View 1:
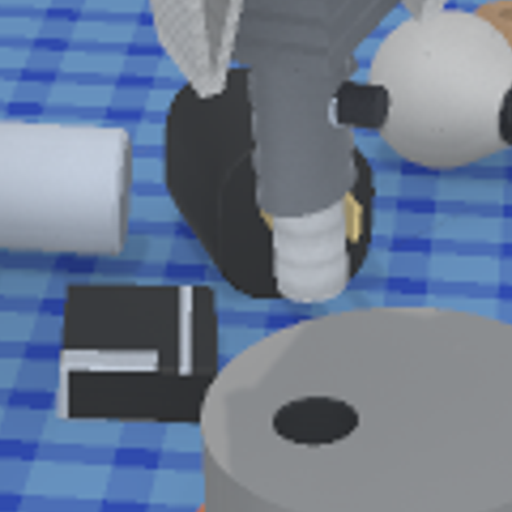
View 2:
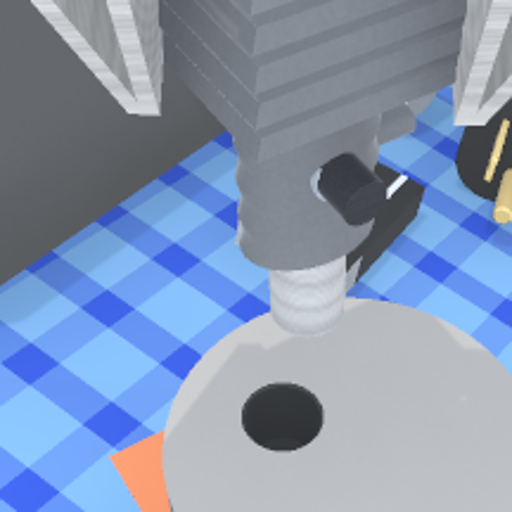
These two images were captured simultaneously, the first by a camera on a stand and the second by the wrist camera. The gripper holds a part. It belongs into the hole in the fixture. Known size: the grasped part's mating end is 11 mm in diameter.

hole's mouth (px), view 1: (315, 420)
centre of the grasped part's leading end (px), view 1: (312, 284)
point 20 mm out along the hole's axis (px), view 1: (312, 310)
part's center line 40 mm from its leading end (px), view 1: (297, 43)
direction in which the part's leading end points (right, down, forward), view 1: [0.10, 0.74, 0.66]
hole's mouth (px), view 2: (282, 416)
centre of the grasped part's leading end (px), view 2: (307, 310)
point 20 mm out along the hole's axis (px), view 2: (282, 341)
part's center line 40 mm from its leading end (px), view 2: (308, 86)
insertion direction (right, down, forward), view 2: [-0.05, 0.56, 0.83]
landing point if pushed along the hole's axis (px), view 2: (305, 388)
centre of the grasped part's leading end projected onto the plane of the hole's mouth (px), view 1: (315, 396)
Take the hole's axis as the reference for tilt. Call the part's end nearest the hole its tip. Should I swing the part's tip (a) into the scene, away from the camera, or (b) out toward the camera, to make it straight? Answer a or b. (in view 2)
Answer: a
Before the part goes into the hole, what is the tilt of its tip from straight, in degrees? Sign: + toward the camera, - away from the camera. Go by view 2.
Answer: +2°
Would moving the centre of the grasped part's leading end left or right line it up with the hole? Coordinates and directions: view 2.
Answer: left
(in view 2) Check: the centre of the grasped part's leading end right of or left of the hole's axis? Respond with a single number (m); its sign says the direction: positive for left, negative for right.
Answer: -0.0037
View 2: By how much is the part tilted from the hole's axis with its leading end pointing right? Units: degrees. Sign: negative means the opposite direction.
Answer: +1
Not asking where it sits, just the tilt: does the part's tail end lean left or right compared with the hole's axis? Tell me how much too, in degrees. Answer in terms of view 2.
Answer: left, 1 degree
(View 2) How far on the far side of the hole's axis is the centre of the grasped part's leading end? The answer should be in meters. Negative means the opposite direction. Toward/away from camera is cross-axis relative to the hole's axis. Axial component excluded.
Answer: +0.0057
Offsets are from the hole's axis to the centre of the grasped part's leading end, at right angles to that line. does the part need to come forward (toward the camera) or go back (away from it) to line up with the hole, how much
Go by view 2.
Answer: forward, 5.7 mm
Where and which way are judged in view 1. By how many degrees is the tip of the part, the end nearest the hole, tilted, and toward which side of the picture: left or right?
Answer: 2° to the right
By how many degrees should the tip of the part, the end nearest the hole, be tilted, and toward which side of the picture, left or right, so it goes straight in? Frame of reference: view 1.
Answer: 2° to the left
